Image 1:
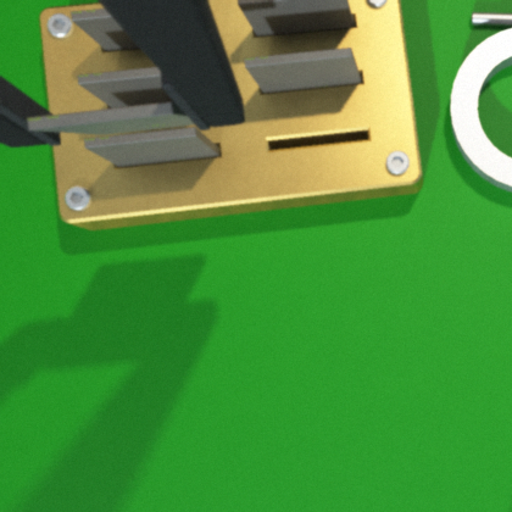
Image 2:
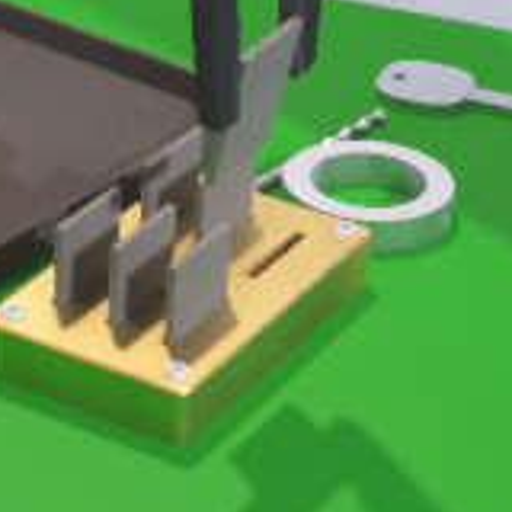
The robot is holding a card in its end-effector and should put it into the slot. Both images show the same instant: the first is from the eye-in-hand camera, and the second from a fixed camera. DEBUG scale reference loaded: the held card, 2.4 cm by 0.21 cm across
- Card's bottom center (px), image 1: (162, 122)
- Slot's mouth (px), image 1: (318, 139)
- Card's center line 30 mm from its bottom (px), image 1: (104, 116)
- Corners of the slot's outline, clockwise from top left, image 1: (267, 139), (367, 128), (368, 139), (268, 150)
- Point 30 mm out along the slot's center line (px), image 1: (297, 106)
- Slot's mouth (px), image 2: (275, 253)
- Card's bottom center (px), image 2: (236, 162)
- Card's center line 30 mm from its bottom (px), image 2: (269, 46)
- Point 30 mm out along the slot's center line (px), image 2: (285, 137)
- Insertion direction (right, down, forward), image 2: [-0.01, 0.82, 0.57]
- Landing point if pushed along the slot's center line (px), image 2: (226, 304)
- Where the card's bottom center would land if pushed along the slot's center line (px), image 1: (209, 159)
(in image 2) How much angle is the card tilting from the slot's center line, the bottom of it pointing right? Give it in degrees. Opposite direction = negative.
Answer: -10
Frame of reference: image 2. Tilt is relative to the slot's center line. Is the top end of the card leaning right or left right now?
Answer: Right
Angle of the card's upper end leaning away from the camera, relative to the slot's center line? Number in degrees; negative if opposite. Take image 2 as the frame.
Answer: -8
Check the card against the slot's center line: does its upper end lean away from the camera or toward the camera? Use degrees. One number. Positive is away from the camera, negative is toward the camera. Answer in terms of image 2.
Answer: -8
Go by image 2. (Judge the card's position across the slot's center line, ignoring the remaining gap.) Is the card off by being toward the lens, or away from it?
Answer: Toward the lens, 24.5 mm.
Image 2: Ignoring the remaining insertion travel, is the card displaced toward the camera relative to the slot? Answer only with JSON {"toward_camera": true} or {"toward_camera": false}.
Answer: {"toward_camera": true}
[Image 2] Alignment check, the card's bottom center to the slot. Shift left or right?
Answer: Right
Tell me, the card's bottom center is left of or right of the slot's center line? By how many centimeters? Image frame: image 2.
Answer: Left, 1.03 cm
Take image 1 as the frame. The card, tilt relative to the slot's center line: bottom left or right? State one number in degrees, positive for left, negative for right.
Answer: -1
